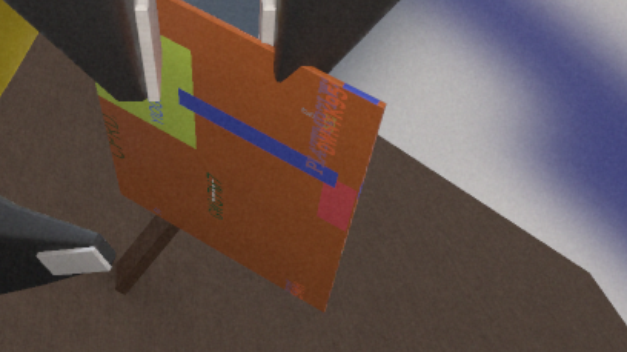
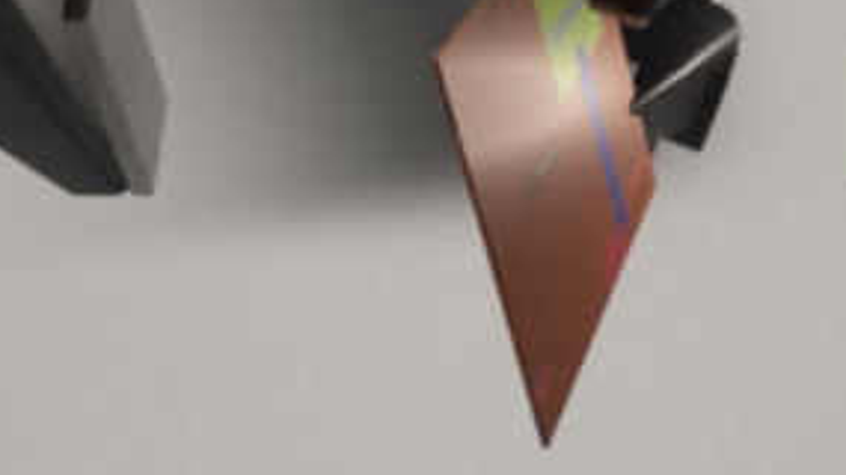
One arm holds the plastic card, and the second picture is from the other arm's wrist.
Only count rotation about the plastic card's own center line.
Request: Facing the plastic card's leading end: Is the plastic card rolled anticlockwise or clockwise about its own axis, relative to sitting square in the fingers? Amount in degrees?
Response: anticlockwise, 32°
